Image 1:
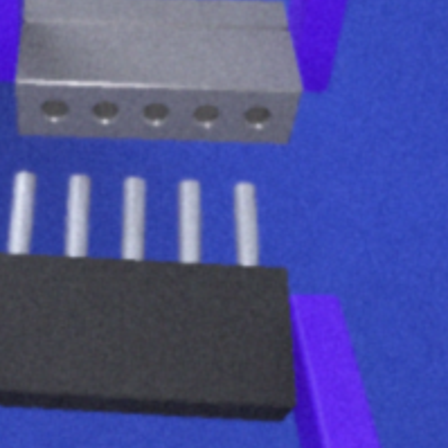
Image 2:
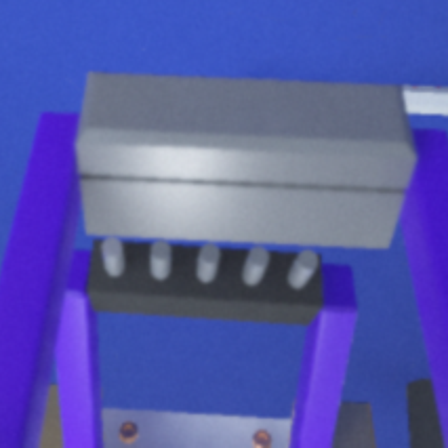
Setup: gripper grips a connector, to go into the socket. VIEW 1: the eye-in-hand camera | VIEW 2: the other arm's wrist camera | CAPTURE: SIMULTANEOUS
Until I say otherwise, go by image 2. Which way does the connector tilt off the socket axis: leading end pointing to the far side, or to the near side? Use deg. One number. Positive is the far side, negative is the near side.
-16
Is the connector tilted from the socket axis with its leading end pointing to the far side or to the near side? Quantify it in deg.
near side, 16°
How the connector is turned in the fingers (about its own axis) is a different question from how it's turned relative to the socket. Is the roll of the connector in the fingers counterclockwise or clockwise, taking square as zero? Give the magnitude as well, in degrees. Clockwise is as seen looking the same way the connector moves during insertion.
0°
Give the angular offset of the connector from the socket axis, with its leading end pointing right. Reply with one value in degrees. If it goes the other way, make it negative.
2
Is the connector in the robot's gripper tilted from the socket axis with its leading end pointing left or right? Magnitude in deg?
right, 2°
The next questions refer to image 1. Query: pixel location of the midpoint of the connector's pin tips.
(134, 182)
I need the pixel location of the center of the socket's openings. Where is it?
(156, 114)
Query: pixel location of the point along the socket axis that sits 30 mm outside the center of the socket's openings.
(163, 271)
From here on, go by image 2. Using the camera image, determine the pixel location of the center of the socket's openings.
(236, 205)
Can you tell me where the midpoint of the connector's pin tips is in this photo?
(209, 253)
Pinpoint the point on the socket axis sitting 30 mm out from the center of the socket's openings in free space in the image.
(227, 301)
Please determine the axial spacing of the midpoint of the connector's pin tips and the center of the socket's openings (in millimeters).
14.4 mm
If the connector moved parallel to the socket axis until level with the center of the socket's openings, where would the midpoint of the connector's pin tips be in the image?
(212, 204)
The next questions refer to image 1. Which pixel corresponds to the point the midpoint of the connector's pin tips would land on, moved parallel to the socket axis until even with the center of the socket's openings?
(133, 114)
